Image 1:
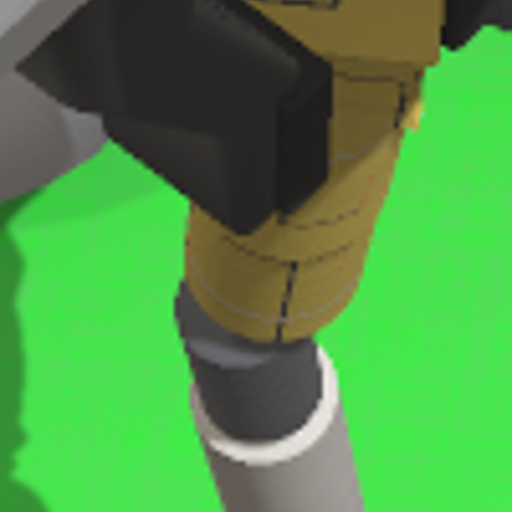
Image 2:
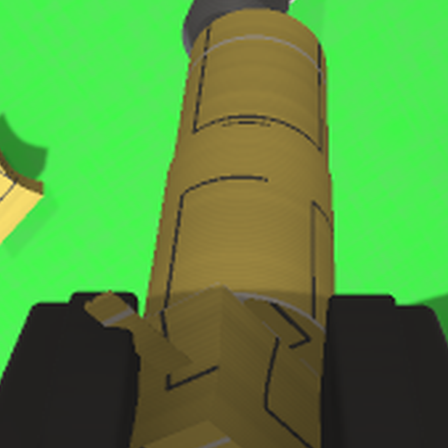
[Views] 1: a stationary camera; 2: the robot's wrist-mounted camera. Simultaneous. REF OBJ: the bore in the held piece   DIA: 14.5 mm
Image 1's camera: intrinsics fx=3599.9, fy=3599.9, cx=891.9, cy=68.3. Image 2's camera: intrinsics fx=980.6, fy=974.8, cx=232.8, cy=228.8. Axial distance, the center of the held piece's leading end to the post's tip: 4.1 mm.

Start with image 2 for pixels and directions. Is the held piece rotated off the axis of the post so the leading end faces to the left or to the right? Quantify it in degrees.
left, 6.9°
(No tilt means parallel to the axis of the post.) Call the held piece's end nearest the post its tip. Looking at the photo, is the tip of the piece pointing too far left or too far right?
It's pointing too far left.
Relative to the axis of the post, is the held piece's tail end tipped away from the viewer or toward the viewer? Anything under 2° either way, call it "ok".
away
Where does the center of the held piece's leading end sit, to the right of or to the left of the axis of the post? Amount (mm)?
right, 4.7 mm
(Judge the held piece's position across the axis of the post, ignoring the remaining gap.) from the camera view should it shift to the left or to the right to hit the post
to the left
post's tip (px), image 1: [238, 298]
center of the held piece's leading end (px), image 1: [273, 258]
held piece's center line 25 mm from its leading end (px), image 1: [292, 167]
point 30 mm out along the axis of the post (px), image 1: [207, 185]
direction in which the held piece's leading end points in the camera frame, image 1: [-0.23, 0.39, 0.89]
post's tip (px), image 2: [228, 44]
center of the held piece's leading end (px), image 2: [257, 67]
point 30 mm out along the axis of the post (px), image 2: [187, 156]
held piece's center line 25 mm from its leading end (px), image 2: [249, 190]
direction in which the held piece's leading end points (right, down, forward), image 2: [0.06, -0.68, 0.73]
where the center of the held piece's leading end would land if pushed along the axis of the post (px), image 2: [261, 55]
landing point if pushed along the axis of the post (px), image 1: [276, 272]
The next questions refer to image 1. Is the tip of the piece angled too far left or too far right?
Too far left
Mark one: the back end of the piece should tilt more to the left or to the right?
left
